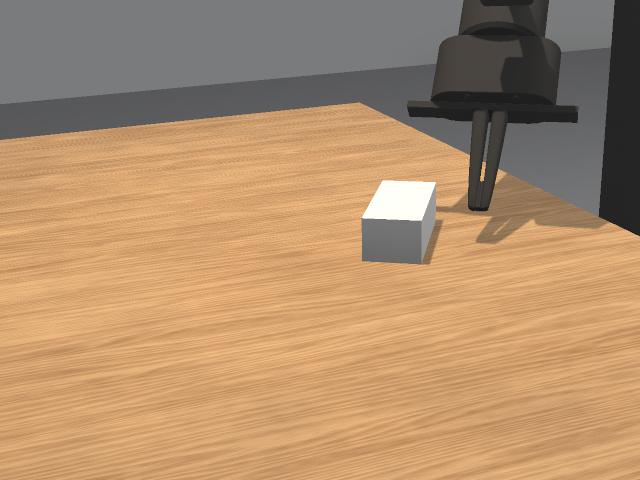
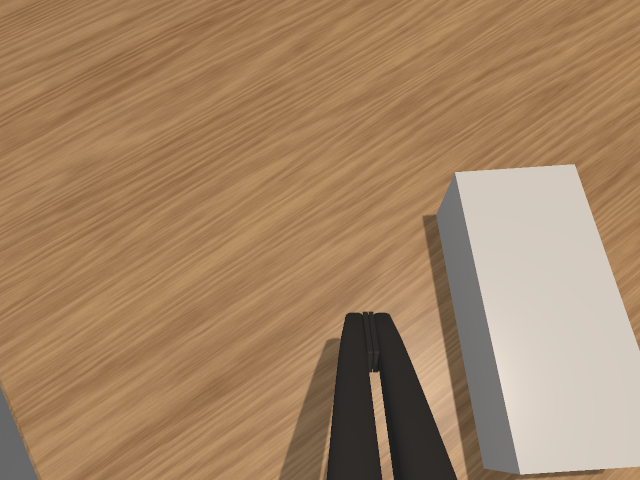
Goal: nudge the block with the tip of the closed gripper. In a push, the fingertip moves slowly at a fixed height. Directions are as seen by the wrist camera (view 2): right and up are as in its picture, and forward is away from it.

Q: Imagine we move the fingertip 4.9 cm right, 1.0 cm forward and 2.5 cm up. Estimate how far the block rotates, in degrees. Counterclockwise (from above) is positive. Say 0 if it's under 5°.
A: -27

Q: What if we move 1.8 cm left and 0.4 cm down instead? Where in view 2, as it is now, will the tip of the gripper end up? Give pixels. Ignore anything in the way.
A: [306, 334]

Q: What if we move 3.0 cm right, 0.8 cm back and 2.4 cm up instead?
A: [476, 241]
